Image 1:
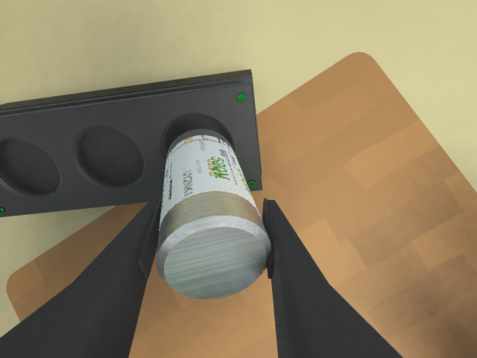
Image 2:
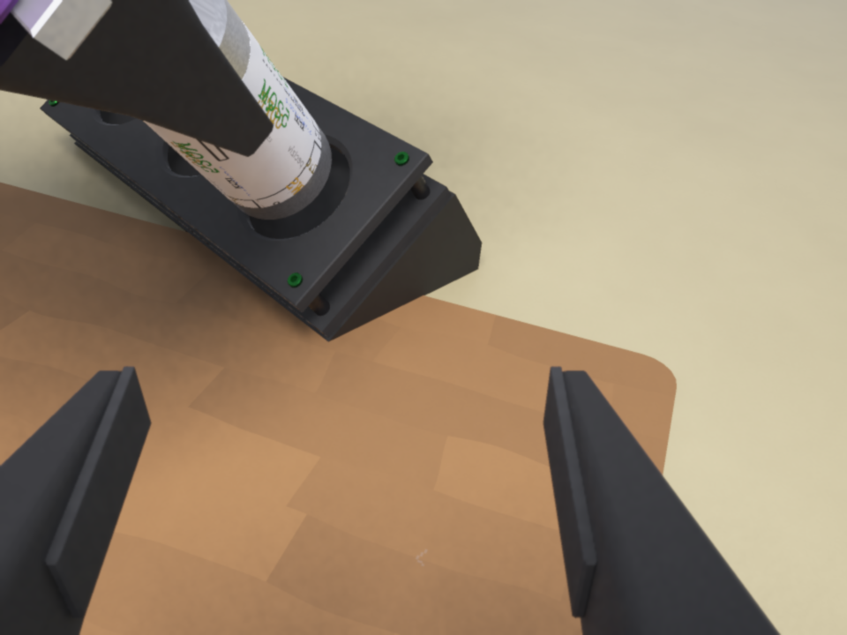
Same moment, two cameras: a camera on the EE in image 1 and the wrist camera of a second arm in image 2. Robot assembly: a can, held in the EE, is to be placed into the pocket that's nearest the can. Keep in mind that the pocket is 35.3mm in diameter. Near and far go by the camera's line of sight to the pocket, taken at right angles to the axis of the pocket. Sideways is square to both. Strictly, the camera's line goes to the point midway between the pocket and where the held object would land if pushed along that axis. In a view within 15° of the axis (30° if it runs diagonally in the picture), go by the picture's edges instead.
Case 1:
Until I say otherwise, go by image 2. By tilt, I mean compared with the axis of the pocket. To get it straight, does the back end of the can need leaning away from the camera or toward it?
Away from the camera
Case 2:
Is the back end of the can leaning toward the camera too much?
Yes
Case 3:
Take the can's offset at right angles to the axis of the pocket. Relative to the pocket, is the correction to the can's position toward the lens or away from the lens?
Away from the lens
